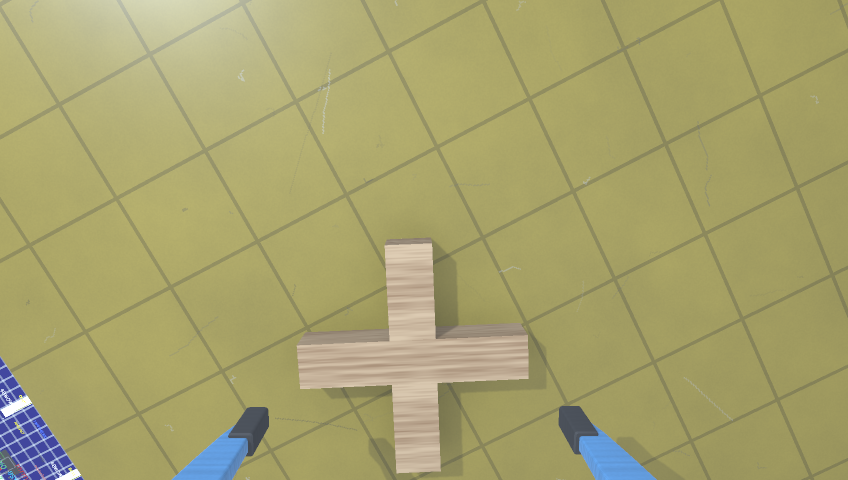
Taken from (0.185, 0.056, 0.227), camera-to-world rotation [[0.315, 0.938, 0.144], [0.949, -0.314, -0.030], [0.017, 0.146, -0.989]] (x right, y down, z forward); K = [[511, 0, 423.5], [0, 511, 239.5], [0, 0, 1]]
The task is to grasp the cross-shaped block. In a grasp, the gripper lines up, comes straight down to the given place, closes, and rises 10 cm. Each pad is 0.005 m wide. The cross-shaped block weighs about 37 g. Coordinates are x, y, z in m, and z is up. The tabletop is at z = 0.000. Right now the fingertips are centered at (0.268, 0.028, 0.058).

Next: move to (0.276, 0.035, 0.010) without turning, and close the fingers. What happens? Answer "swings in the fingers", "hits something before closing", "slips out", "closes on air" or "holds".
hits something before closing
